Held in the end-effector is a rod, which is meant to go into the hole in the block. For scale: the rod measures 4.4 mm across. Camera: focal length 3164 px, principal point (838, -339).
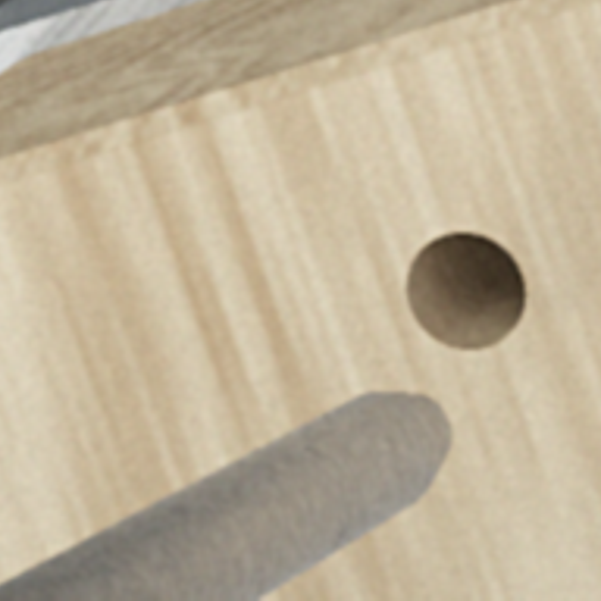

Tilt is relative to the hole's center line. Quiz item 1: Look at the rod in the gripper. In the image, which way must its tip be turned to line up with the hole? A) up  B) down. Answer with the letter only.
A

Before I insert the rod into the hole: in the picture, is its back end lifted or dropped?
Lifted

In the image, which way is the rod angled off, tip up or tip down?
Tip down

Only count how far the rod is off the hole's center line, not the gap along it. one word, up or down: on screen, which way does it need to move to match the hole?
up

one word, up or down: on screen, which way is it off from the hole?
down

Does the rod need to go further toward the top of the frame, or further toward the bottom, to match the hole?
Further toward the top

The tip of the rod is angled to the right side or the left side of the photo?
It is angled to the right side.

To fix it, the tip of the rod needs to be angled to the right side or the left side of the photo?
It needs to be angled to the left side.

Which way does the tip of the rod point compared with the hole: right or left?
Right
